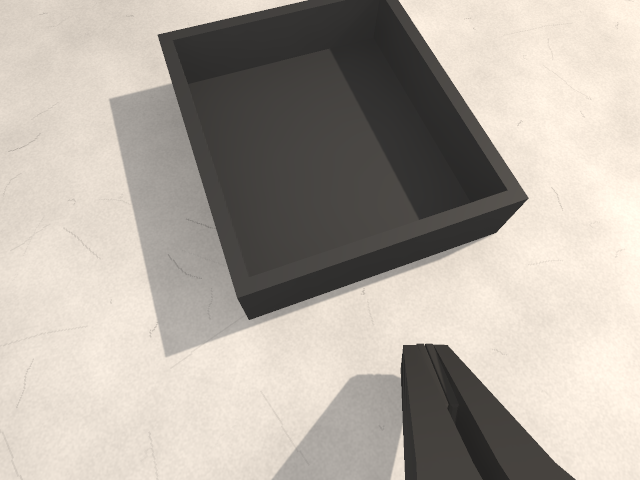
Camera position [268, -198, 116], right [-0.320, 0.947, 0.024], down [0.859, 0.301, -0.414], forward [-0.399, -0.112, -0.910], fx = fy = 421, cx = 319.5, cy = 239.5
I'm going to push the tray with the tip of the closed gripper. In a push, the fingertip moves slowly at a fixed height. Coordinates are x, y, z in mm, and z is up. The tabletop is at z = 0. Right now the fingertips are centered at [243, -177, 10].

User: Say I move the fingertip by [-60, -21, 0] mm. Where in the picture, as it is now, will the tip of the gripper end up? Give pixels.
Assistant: [400, 145]

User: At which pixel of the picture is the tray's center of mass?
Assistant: [324, 140]

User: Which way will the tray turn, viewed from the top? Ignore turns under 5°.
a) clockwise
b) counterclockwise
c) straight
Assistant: b
